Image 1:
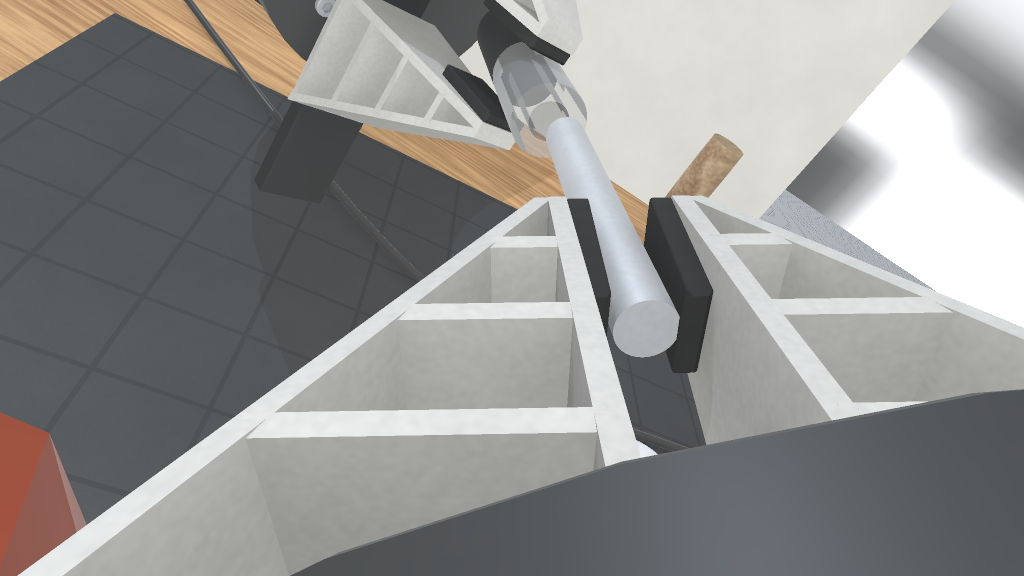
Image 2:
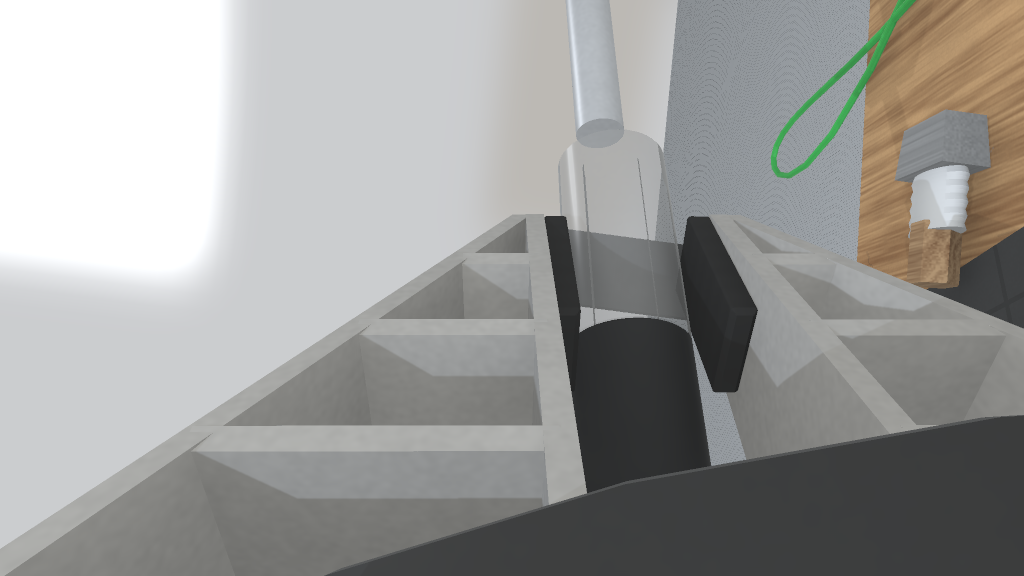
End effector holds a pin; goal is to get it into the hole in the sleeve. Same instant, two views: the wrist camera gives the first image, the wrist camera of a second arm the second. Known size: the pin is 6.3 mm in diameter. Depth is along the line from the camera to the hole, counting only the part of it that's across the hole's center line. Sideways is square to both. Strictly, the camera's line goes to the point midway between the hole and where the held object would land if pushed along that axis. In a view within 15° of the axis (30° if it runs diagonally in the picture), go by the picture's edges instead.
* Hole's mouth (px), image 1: (549, 121)
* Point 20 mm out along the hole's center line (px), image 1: (574, 171)

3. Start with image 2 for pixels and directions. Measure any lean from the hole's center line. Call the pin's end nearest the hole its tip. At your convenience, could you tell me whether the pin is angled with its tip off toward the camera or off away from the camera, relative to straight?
Away

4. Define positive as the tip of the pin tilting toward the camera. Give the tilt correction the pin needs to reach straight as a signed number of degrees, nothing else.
6

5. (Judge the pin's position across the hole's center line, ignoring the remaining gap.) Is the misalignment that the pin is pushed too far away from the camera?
Yes

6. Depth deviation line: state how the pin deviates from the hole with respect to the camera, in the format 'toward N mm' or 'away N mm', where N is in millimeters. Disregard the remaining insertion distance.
away 1.1 mm
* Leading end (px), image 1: (565, 136)
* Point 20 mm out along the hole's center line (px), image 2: (599, 56)
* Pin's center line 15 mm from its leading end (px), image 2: (591, 47)
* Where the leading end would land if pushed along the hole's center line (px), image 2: (603, 172)
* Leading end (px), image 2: (600, 133)
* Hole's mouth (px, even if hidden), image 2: (610, 166)
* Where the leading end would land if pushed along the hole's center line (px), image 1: (557, 121)
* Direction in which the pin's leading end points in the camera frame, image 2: [0.02, 0.91, -0.42]
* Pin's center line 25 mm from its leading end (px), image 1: (590, 196)

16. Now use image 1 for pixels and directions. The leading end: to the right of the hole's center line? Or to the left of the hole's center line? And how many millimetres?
1.2 mm right

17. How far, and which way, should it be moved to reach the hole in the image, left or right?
1.2 mm left

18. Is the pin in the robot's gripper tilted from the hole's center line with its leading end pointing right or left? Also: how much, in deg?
2° right

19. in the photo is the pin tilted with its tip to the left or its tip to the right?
right
